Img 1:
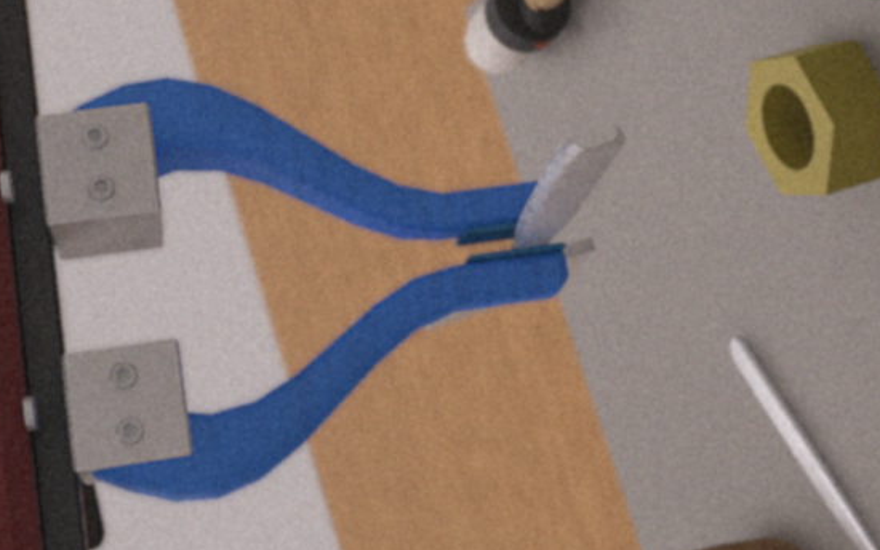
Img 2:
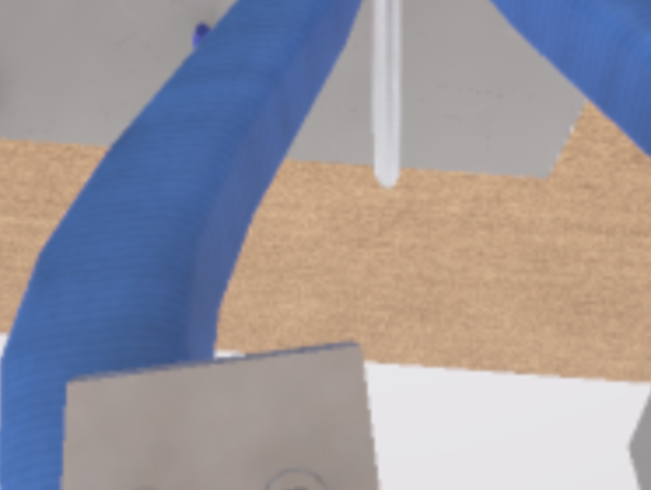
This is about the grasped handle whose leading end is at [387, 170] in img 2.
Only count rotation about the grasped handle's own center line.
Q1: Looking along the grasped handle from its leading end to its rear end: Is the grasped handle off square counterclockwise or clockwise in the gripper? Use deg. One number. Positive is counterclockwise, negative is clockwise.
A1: 10

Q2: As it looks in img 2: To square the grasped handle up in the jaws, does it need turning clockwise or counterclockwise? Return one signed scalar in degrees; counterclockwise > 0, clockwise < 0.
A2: 10

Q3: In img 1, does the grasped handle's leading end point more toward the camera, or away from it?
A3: toward

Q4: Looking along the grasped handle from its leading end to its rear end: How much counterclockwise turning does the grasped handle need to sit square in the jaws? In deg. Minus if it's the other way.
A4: -10
